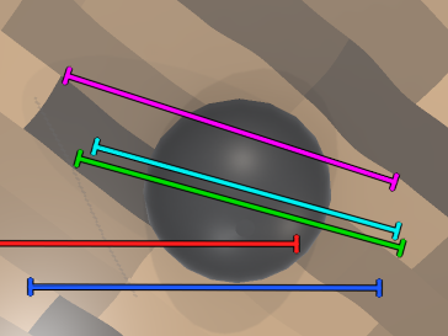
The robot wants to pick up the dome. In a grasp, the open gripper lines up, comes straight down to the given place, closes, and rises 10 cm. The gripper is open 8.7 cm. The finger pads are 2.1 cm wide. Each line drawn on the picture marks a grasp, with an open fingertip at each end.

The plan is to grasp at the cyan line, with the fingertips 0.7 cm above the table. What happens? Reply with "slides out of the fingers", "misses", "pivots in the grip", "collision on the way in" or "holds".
holds
